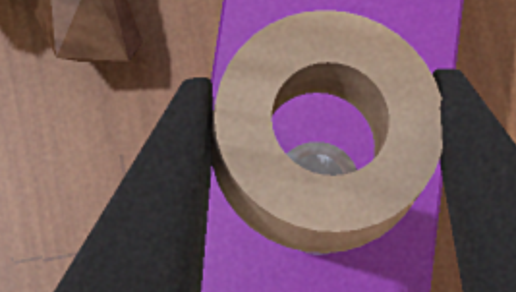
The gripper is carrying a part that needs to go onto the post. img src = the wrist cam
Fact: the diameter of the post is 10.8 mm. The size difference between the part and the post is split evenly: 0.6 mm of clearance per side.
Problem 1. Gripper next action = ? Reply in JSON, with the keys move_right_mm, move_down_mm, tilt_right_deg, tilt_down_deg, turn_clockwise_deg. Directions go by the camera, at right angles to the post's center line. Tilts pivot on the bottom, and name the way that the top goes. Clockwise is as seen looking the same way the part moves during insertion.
{"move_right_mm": -0.4, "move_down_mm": 0.1, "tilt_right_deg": -7, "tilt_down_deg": 6, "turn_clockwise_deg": 0}
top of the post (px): [316, 181]
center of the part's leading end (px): [319, 146]
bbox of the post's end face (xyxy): [288, 154, 344, 209]
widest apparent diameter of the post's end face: 56 px
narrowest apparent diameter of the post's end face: 55 px
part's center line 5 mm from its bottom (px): [324, 132]
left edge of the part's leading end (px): [209, 142]
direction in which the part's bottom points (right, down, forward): [-0.12, 0.33, 0.94]

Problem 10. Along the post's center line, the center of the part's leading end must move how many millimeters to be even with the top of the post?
Unclear when looking along the axis: probably 17 to 36 mm. A look from the side would settle it.
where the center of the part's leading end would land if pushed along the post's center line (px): [319, 181]
